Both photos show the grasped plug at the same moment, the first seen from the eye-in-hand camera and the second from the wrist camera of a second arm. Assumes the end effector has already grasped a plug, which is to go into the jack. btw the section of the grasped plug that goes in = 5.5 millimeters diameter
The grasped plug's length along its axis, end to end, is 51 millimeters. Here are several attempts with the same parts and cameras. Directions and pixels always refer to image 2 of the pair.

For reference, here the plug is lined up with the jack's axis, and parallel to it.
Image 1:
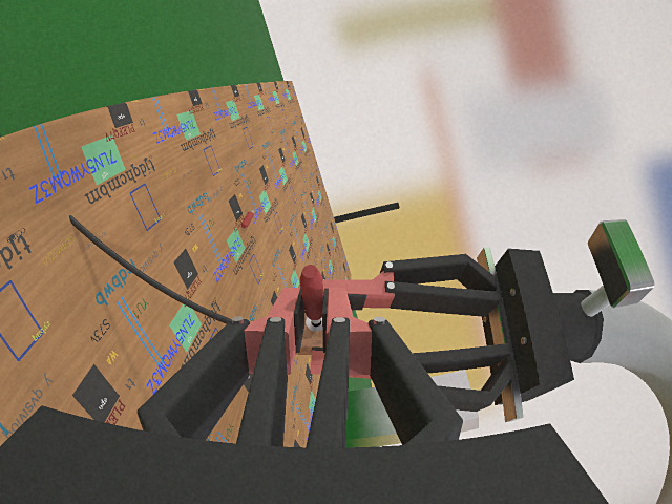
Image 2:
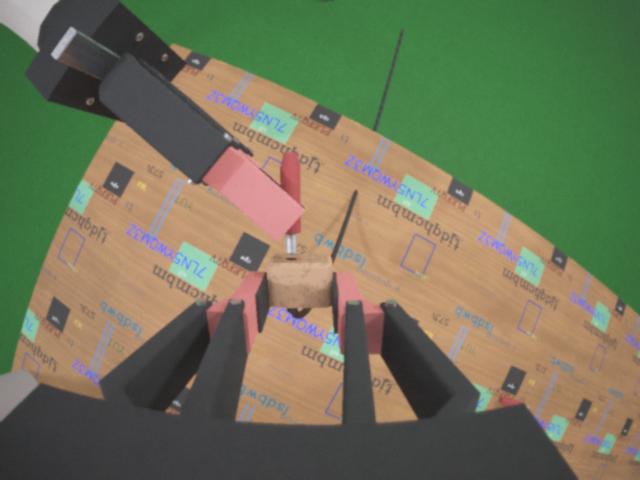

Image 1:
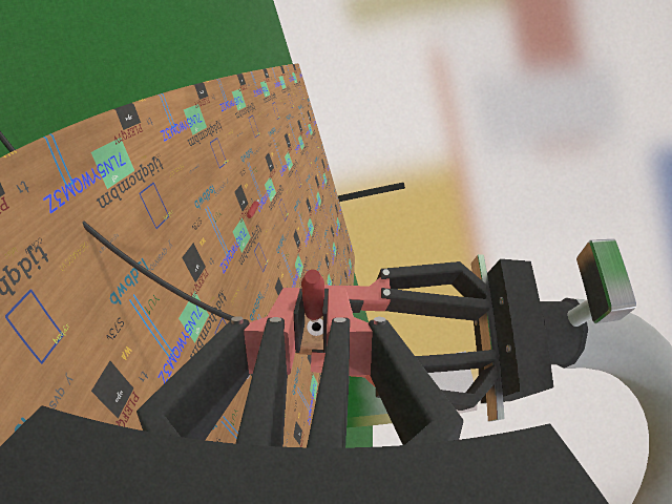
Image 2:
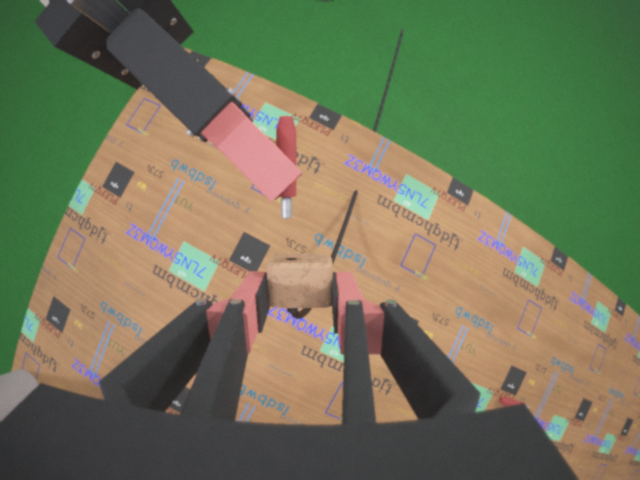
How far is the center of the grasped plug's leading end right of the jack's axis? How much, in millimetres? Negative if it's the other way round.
-2.1
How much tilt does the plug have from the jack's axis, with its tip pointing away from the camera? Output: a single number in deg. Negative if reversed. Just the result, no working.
2
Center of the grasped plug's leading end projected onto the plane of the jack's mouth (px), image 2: (287, 259)

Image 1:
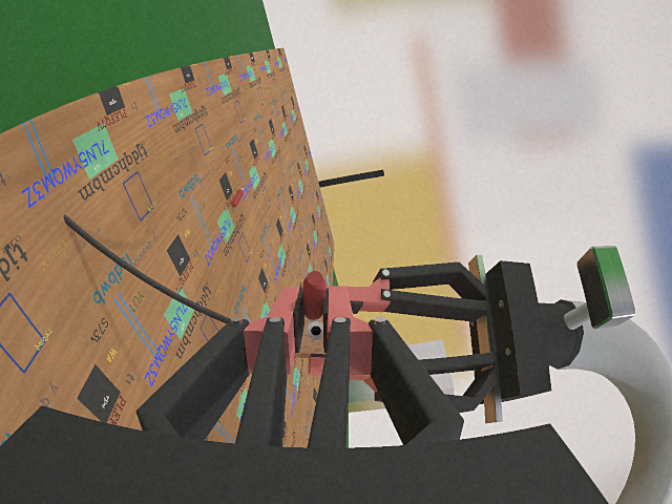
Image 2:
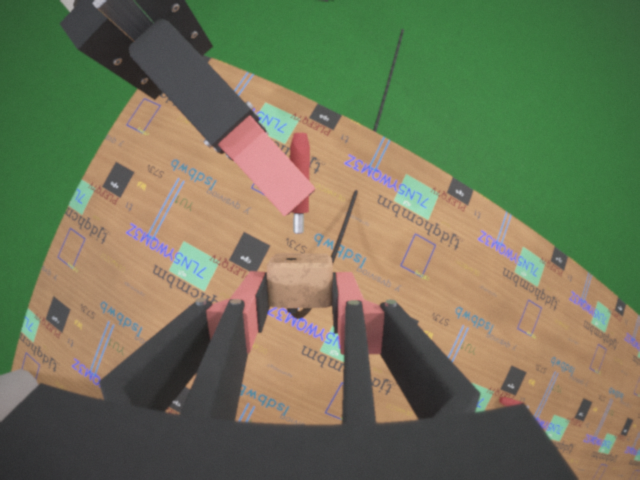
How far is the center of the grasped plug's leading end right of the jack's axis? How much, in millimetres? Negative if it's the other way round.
3.8
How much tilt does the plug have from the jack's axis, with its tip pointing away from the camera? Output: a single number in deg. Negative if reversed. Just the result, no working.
0
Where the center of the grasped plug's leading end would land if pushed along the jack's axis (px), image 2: (298, 258)

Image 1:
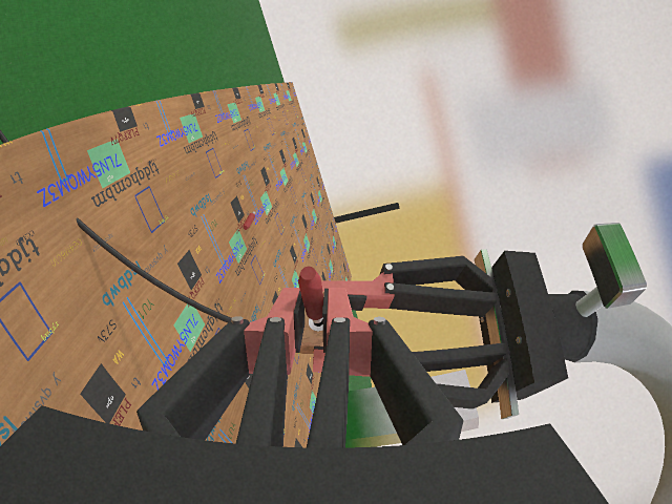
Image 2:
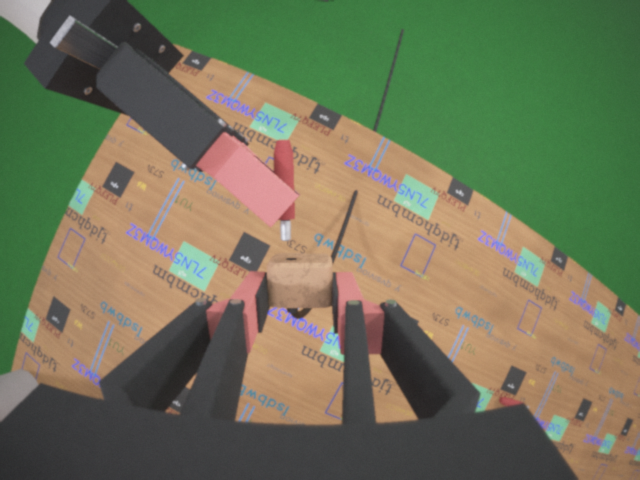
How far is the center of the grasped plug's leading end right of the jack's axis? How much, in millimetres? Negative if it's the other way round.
-2.6
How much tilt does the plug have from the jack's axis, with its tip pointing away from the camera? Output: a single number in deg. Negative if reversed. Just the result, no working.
-2
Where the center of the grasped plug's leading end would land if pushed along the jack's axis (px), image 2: (286, 259)

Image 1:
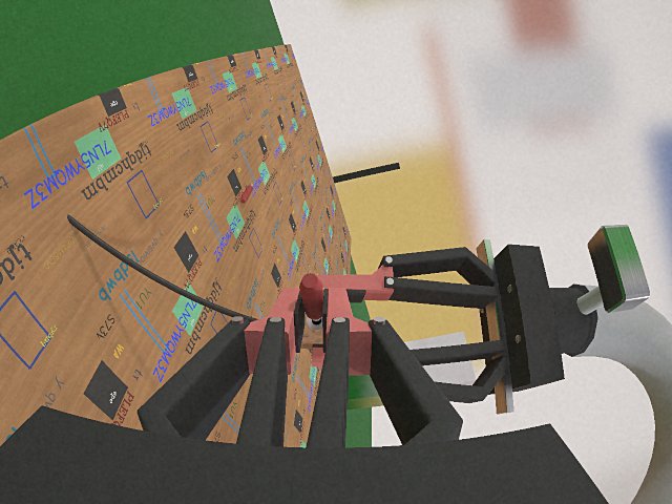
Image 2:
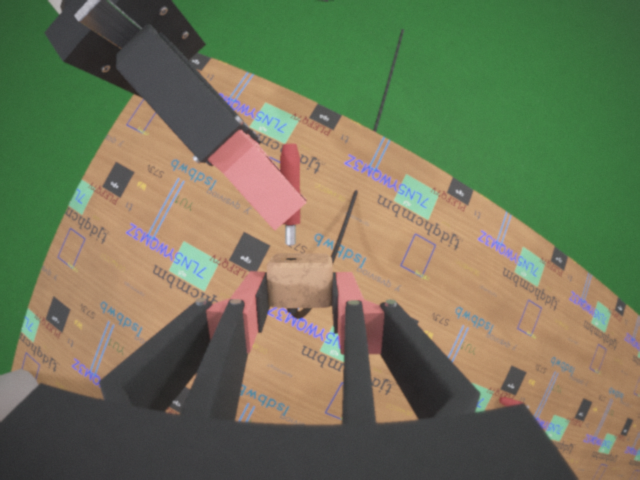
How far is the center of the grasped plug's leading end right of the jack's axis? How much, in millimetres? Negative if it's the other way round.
-0.2
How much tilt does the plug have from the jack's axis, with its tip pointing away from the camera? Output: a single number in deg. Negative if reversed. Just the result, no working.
0
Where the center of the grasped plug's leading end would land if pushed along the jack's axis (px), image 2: (290, 259)
